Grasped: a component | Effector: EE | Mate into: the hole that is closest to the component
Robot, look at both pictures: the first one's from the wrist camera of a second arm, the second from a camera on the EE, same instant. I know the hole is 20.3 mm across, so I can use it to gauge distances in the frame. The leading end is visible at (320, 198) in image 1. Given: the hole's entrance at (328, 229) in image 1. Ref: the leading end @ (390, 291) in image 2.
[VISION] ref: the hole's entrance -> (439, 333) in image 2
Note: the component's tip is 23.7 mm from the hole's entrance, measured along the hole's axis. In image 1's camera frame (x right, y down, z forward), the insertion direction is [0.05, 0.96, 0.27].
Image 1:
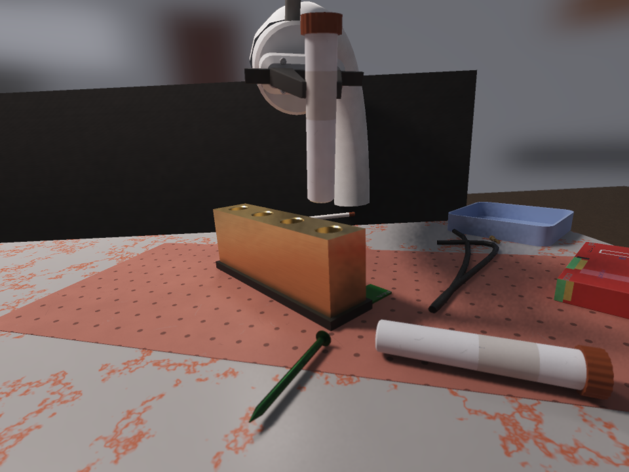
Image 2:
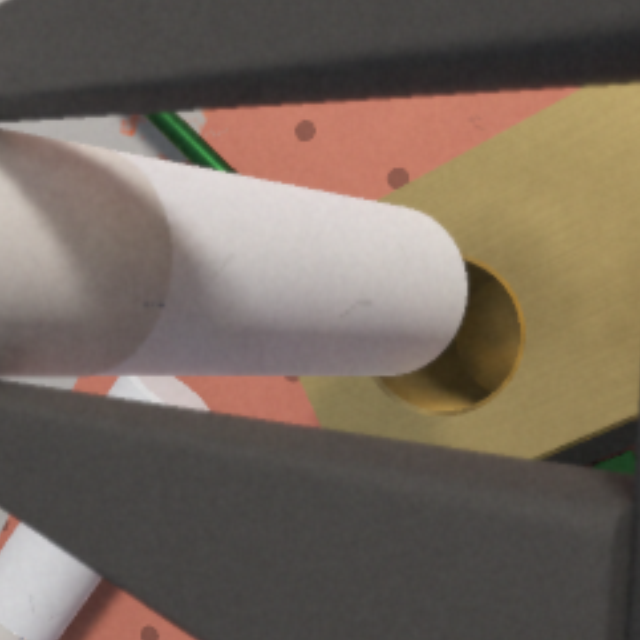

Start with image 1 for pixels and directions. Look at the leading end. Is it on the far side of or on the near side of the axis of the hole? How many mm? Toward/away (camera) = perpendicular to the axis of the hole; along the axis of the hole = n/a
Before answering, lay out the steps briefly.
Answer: Image 1: leading end at (320, 198), hole at (328, 229)
Image 2: leading end at (390, 291), hole at (439, 333)
Let g be the gap along the axis, d the offset away from image 1's camera, and s the offset to the right in image 1
s ≈ -4.6 mm
In image 1 it looks 22.6 mm out along the axis: 0.97 g + 0.26 d = 22.6
In image 2 it looks 5.6 mm out along the axis: 0.25 g - 0.94 d + 0.24 s = 5.6
Solving: g = 23.5 mm, d = -0.9 mm
So: 0.9 mm to the near side

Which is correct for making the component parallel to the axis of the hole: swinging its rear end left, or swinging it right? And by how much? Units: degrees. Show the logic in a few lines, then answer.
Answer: Leading end at (320, 198)
50 mm back along its center line: (321, 127)
If it were straight, that would be at (317, 126)
The difference has a component of 3.2 px right
At about 1.48 px/mm, that's 3.2 / 1.48 = 2.2 mm
Its rear end leans asin(2.2 / 50) = 3° that way, so its leading end points left
So: 3 degrees left

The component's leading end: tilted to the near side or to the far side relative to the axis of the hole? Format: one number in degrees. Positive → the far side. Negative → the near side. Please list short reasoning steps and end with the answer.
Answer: If it were straight, the component would be seen about 80° from end-on
It's seen about 69° from end-on
Its rear end leans 80 - 69 = 11° to the near side, so its leading end points to the far side
So: +11
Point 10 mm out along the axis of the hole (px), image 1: (327, 216)
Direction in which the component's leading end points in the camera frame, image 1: [0.01, 0.89, 0.45]
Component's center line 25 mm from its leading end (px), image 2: (274, 280)
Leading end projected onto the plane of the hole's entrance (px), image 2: (442, 297)
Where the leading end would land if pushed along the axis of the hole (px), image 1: (322, 229)

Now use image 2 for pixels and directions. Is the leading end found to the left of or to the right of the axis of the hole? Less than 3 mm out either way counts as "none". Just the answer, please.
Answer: none

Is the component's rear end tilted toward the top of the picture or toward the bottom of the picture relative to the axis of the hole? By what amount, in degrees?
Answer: 1 degree up
